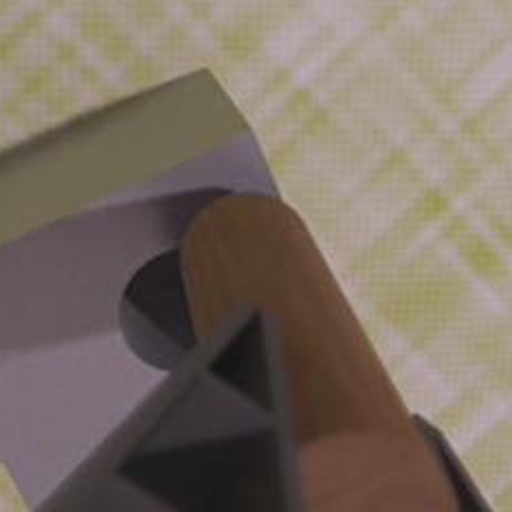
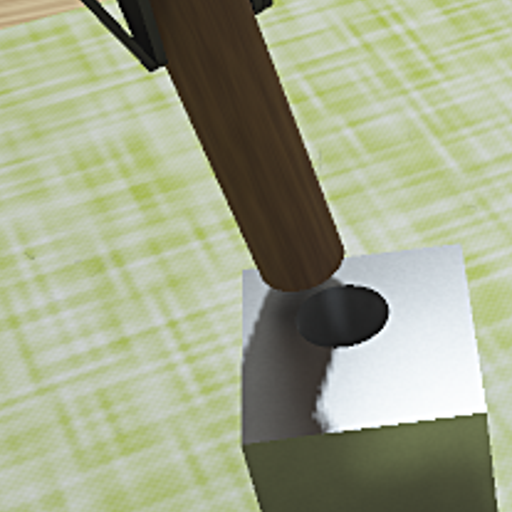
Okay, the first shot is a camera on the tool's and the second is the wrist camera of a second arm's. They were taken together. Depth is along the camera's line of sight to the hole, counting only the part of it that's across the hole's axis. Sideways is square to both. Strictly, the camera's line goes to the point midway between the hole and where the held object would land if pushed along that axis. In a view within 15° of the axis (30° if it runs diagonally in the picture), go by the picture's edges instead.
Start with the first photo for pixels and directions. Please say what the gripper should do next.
Tilt the gripped part's back end 3° to the right and 7° away from the viewer, pivoting on its tip. Move the gripped part 9 mm to the left and 5 mm away from the viewer. Then slide it straight in.
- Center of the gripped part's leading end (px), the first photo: (247, 256)
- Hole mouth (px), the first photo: (187, 311)
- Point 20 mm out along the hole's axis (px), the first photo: (219, 383)
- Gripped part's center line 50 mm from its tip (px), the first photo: (309, 418)
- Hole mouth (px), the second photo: (342, 315)
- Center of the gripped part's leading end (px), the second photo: (301, 260)
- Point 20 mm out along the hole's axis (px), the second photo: (323, 224)
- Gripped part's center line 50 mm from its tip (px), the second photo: (200, 18)
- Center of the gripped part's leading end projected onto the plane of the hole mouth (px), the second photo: (307, 286)
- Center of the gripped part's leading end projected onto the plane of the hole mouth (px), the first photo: (236, 238)
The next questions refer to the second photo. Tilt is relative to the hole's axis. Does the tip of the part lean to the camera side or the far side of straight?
It leans to the far side, by 3°.
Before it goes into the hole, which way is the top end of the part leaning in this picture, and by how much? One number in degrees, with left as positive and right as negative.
7°
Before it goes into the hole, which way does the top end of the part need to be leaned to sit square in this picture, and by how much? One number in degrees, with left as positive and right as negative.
-7°
